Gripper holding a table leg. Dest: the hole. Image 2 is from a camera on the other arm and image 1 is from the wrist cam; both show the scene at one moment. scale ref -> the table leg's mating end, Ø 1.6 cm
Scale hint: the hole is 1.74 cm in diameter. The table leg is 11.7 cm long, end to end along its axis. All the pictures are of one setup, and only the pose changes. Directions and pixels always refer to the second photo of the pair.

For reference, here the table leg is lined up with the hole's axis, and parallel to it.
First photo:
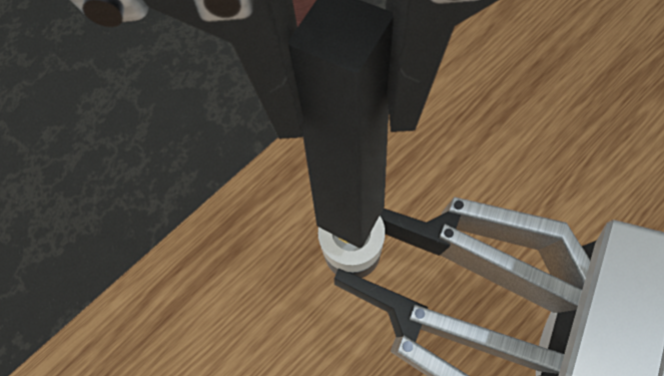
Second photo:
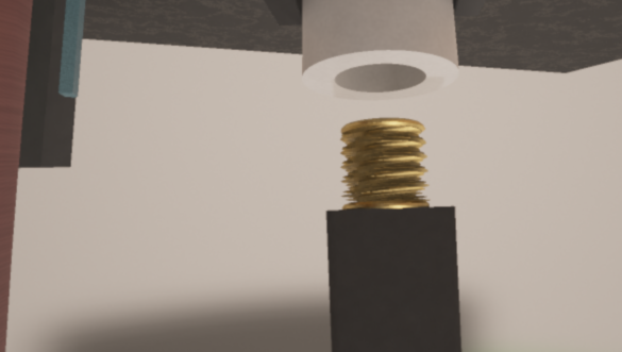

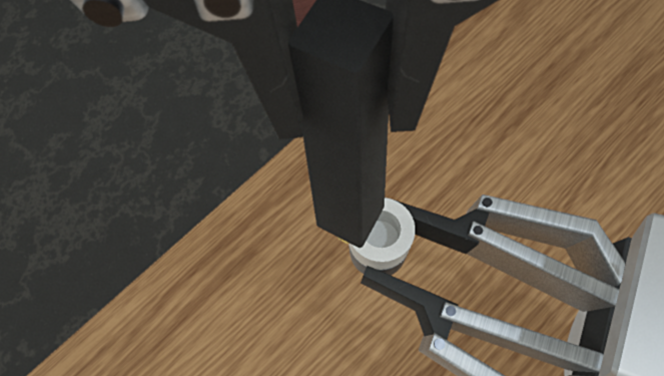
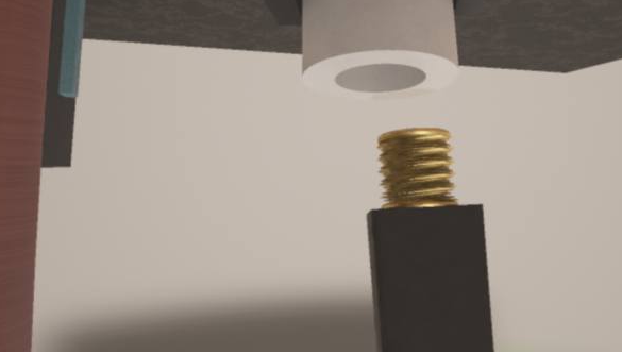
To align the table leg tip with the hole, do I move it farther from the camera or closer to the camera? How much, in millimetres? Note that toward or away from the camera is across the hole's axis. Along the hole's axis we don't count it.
Closer, 11.7 mm
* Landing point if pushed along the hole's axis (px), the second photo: (411, 94)
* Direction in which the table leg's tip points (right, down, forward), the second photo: [-0.05, -0.96, 0.29]

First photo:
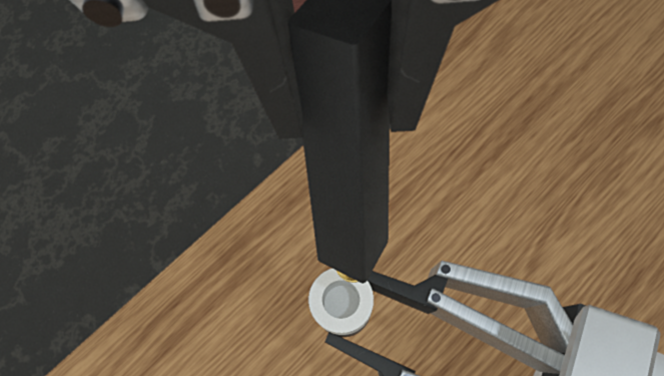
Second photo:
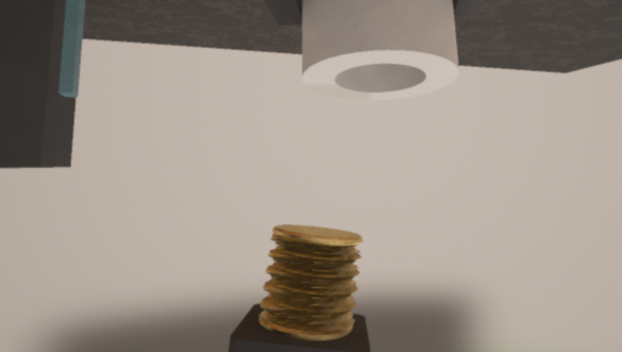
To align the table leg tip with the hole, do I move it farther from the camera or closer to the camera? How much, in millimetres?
Farther, 1.0 mm
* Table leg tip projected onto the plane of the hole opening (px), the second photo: (317, 78)
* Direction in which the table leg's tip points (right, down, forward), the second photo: [0.12, -0.97, 0.20]
